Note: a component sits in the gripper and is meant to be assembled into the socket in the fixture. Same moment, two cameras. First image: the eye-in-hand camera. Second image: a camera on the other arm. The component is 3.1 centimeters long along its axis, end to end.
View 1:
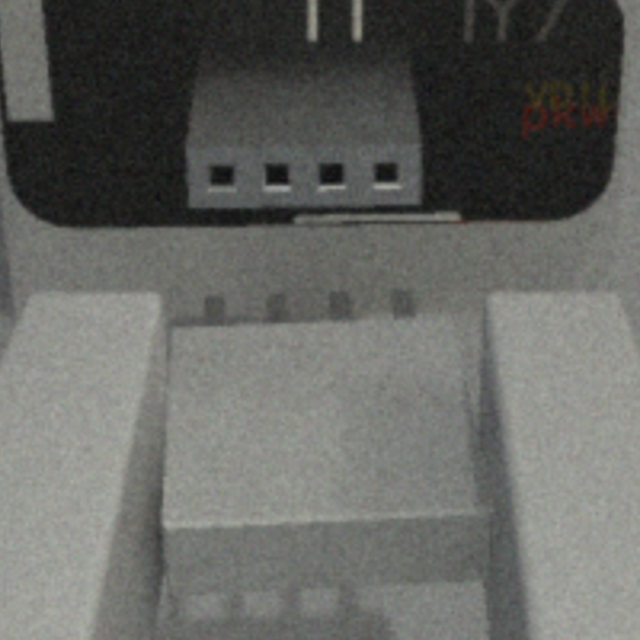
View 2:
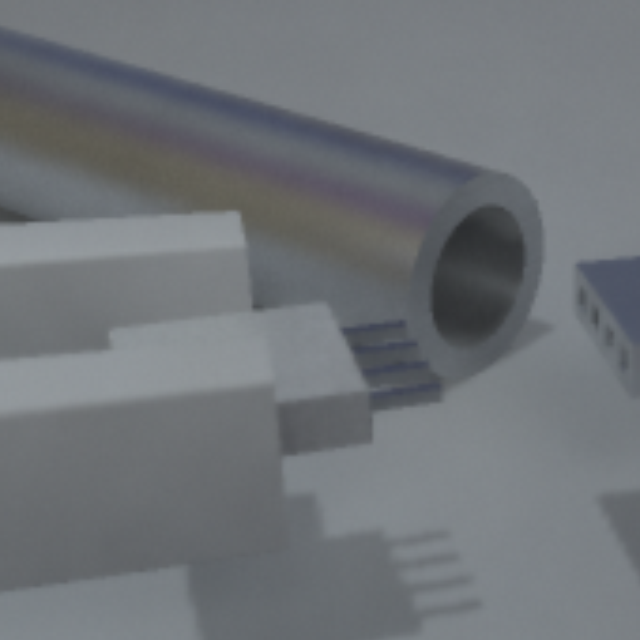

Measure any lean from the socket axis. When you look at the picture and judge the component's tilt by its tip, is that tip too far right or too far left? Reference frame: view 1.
The tip is too far left.
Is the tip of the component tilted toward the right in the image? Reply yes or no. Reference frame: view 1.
no
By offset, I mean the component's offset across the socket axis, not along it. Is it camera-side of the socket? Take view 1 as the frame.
No.
